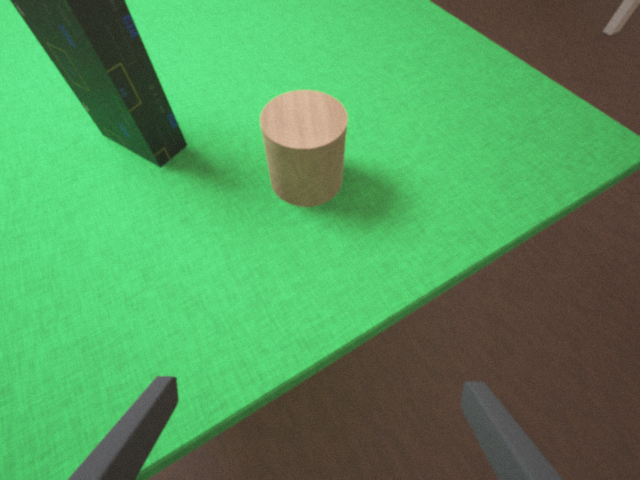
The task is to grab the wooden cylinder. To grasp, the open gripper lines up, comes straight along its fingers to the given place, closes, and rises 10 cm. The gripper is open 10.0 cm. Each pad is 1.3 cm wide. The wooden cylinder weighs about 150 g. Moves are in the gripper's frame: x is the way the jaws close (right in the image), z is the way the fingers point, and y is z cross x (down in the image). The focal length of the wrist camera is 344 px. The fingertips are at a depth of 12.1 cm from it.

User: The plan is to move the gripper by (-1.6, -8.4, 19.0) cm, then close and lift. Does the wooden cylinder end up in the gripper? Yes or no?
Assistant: Yes

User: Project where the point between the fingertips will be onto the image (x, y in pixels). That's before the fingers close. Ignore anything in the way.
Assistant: (304, 151)
